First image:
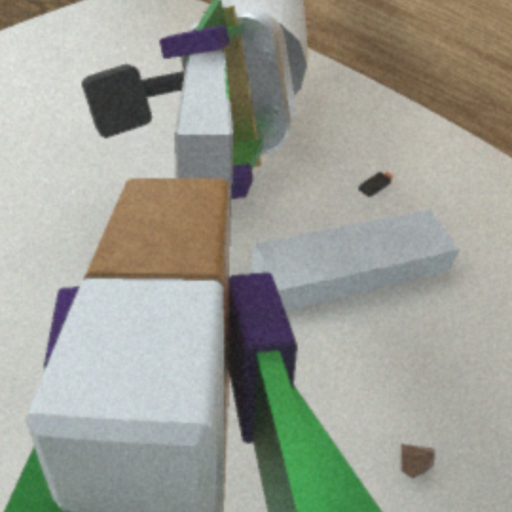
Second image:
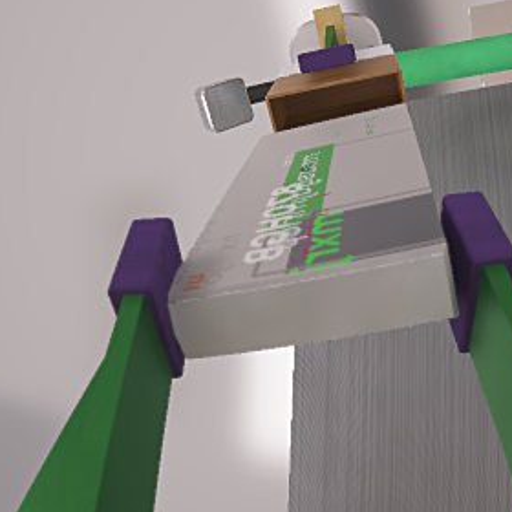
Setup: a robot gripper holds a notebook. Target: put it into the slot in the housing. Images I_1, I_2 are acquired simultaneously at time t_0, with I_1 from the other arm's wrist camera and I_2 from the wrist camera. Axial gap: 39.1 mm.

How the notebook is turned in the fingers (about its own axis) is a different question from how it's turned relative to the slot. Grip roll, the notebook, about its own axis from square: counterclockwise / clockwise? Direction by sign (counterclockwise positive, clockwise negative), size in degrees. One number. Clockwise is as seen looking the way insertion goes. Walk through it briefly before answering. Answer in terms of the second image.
Across its tip, its midline runs from (269,154) to (408,122)
Square in the fingers, that would run from (266,141) to (410,135)
So it's rolled about 11° counterclockwise
Final answer: 11

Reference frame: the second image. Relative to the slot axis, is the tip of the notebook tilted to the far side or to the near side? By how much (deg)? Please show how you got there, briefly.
If it were straight, the notebook would be seen about 19° from end-on
It's seen about 17° from end-on
Its tail end leans 19 - 17 = 2° to the near side, so its tip points to the far side
Final answer: 2° to the far side

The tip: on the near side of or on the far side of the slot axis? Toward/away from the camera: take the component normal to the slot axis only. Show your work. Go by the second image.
The second image: tip at (337,138), slot at (337,105)
The first image: tip at (203,224), slot at (183,298)
Let g be the gap along the axis, d the offset away from the second image's camera, and s the offset to the right in the second image
s ≈ 1.3 mm
In the second image it looks 12.6 mm out along the axis: 0.27 g + 0.96 d - 0.01 s = 12.6
In the first image it looks 22.8 mm out along the axis: 0.59 g + 0.36 d - 0.72 s = 22.8
Solving: g = 38.9 mm, d = 2.2 mm
Final answer: far side

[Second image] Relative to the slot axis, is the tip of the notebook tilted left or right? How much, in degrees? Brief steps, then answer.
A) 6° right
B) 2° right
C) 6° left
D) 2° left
Tip at (337,138)
50 mm back along its center line: (329,185)
If it were straight, that would be at (334,192)
The difference has a component of 5.0 px left
At about 3.29 px/mm, that's 5.0 / 3.29 = 1.5 mm
Its tail end leans asin(1.5 / 50) = 2° that way, so its tip points right
Final answer: B

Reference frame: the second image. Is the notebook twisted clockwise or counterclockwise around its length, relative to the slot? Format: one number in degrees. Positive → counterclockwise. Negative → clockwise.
2

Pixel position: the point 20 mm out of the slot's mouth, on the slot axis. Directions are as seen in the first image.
(190,255)

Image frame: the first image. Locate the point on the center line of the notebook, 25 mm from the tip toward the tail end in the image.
(204,188)

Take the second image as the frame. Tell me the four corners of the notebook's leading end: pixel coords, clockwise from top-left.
(264,137), (404,104), (412,140), (274,170)

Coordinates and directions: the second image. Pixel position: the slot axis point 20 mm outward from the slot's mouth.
(336,118)

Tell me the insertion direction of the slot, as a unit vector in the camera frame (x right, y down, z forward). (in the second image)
[0.04, -0.37, 0.93]

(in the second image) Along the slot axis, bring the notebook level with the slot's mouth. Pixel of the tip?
(339,110)

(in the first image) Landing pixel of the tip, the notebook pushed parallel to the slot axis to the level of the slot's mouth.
(193,300)
